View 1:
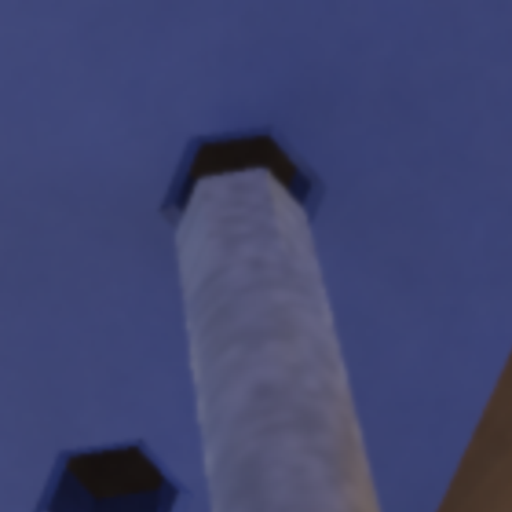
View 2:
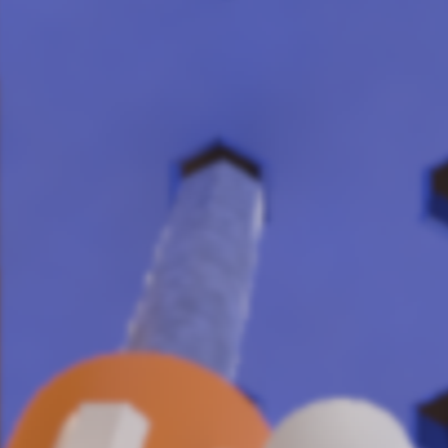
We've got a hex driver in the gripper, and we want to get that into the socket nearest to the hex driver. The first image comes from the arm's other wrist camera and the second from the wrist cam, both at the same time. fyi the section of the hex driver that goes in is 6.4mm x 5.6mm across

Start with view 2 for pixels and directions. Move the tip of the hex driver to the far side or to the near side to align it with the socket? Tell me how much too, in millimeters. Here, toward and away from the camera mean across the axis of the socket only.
Far side, 0.2 mm

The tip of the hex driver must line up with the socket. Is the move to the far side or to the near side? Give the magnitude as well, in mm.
Far side, 0.2 mm

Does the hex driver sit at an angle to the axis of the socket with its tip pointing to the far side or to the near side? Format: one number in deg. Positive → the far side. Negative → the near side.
1

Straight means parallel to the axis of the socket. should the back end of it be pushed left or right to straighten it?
right

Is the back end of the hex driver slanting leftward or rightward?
It slants leftward.

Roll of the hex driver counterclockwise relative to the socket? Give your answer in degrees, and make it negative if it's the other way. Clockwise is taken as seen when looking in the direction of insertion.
0

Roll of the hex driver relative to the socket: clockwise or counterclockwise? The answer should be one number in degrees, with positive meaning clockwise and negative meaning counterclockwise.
0
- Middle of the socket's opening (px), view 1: (243, 199)
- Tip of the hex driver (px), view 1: (239, 220)
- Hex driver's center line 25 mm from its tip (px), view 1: (290, 487)
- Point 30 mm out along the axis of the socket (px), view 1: (243, 484)
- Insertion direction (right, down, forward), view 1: [-0.11, -0.33, 0.94]
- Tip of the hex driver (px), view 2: (221, 202)
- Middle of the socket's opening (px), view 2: (220, 191)
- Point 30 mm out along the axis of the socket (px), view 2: (220, 389)
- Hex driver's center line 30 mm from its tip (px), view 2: (169, 394)
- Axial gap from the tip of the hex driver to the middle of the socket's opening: 2.6 mm
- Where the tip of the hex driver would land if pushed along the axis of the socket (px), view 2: (221, 189)
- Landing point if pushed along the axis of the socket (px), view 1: (240, 201)
